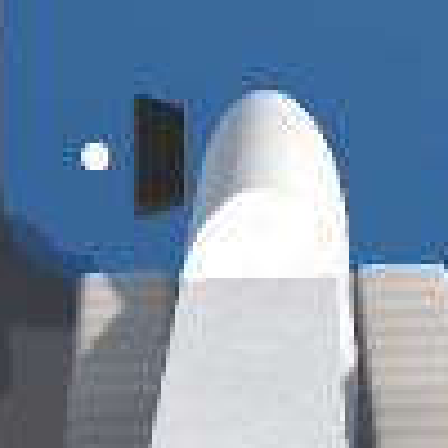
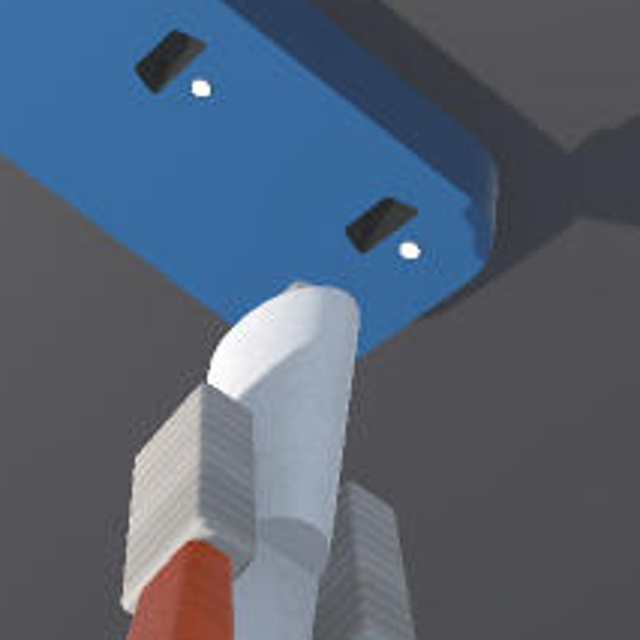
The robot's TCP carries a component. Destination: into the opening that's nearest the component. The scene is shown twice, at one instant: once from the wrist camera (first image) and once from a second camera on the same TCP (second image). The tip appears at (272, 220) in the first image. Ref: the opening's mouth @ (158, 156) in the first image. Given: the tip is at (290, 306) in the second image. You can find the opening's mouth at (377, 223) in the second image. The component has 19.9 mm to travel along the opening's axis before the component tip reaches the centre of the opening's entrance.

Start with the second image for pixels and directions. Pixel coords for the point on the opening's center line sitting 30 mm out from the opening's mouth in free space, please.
(340, 431)
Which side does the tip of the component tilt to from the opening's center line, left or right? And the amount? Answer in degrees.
2 deg left
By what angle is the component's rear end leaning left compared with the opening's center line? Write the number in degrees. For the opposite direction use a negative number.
-2
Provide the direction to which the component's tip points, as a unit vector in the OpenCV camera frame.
[0.19, -0.53, 0.83]
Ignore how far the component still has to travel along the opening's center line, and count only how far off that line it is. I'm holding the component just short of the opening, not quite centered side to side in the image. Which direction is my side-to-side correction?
Rightward.
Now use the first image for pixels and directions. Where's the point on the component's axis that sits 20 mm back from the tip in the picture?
(267, 309)
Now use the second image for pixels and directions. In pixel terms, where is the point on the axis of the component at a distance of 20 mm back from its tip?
(260, 465)
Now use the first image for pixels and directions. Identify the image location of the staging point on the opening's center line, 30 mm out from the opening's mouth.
(142, 256)
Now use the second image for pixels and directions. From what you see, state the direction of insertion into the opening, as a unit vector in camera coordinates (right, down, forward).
[0.23, -0.53, 0.82]
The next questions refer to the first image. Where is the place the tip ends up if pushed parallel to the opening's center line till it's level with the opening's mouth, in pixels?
(268, 157)
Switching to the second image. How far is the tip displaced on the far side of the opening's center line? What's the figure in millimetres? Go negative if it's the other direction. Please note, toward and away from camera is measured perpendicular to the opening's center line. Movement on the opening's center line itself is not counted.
-4.5
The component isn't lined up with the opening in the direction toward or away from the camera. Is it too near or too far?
Too near
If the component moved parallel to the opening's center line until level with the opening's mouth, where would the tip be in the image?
(320, 178)
